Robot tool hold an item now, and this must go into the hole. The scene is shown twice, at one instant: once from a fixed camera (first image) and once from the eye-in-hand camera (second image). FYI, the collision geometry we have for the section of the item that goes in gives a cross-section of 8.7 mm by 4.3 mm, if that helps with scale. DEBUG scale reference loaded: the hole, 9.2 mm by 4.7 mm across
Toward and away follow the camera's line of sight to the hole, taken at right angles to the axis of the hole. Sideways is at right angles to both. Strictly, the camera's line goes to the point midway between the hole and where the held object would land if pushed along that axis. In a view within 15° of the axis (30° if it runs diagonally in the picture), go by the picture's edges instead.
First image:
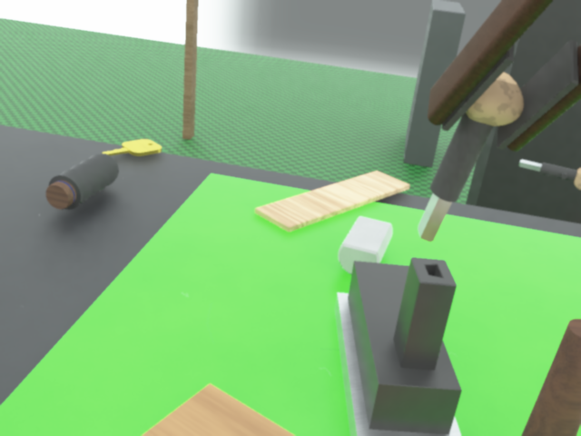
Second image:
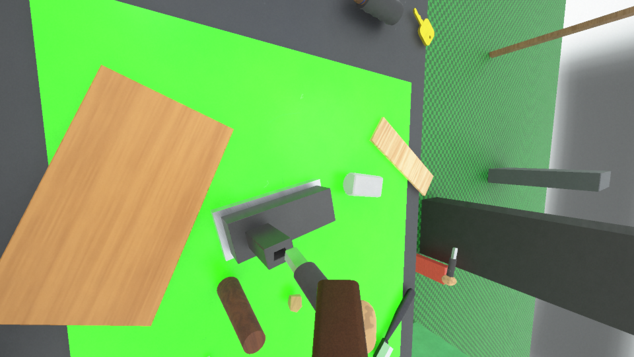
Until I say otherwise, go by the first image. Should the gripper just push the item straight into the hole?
No. Swing the item's back end 11 degrees to the left and 2 degrees further from the camera, pivoting on its tip. Shift the item 5.9 mm to the right. Then guide it straight in.
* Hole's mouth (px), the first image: (433, 270)
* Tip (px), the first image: (423, 235)
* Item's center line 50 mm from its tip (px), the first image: (486, 102)
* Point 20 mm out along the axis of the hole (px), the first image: (445, 219)
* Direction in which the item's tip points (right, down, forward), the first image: [-0.27, 0.82, 0.51]
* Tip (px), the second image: (290, 251)
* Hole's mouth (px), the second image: (280, 253)
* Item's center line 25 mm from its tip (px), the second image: (312, 281)
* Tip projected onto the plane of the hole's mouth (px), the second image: (280, 243)
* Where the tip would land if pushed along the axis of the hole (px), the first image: (416, 266)
